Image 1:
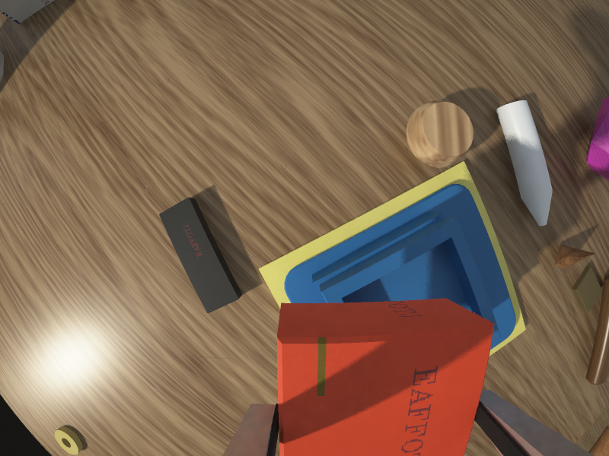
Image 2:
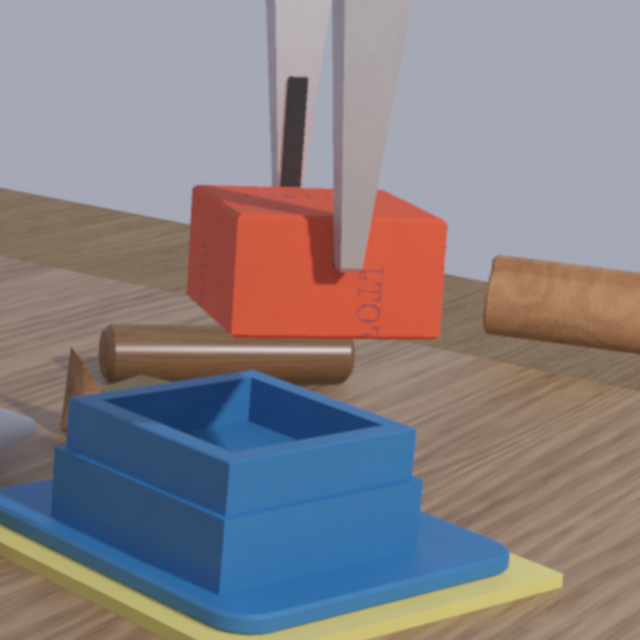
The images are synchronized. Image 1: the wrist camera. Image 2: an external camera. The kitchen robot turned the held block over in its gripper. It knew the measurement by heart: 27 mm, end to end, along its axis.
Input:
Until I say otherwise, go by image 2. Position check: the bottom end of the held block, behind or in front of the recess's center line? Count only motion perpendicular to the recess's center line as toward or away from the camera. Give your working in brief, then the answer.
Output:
Image 2: leading end at [308, 318], recess at [242, 412]
Image 1: leading end at [362, 376], recess at [422, 320]
Let g be the gap along the axis, d the offset away from image 2's camera, and s the offset to the right in image 2
s ≈ 13.7 mm
In image 2 it looks 22.3 mm out along the axis: 0.96 g + 0.27 d = 22.3
In image 1 it looks -1.2 mm out along the axis: 0.47 g + 0.79 d + 0.38 s = -1.2
Solving: g = 30.6 mm, d = -26.3 mm
Answer: In front
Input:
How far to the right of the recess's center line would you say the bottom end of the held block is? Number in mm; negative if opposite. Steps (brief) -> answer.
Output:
Leading end at [308, 318], recess at [242, 412]
Gap along the axis ≈ 30.6 mm
Pushed straight in, it lands at [297, 447]
Its miss has a component of 57.8 px to the right
Scale that way ≈ 4.23 px/mm
Offset = 57.8 / 4.23 = 13.7 mm
Answer: 13.7
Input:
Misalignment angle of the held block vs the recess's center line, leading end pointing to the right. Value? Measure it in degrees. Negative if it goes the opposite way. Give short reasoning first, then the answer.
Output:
Leading end at [308, 318]
20 mm back along its center line: [314, 231]
If it were straight, that would be at [315, 232]
The difference has a component of 1.7 px to the left
At about 4.44 px/mm, that's 1.7 / 4.44 = 0.4 mm
Its tail end leans asin(0.4 / 20) = 1° that way, so its leading end points to the right
Answer: 1
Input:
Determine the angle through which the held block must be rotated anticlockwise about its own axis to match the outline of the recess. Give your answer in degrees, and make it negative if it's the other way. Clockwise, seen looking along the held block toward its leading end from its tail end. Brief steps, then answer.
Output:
Across its leading end, its midline runs from [212, 317] to [402, 320]
Matched to the recess, that would run from [234, 327] to [378, 311]
So it's rolled about 28° clockwise
Answer: 28
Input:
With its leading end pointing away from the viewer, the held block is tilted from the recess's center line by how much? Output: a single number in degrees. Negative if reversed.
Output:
-2
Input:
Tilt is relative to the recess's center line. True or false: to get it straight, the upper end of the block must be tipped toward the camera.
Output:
True
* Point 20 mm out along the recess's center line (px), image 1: [442, 338]
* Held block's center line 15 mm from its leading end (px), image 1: [374, 403]
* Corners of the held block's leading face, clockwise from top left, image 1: [284, 305], [441, 300], [422, 426], [286, 437]
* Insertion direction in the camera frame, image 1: [0.01, -0.04, 1.00]
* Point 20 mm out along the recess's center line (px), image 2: [248, 332]
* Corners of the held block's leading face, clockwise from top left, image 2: [191, 299], [375, 301], [433, 340], [234, 338]
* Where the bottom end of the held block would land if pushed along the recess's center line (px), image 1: [349, 338]
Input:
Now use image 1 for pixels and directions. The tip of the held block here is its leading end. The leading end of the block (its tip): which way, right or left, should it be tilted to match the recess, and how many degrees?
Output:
Right, 3°
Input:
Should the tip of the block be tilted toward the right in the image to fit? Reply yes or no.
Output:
yes
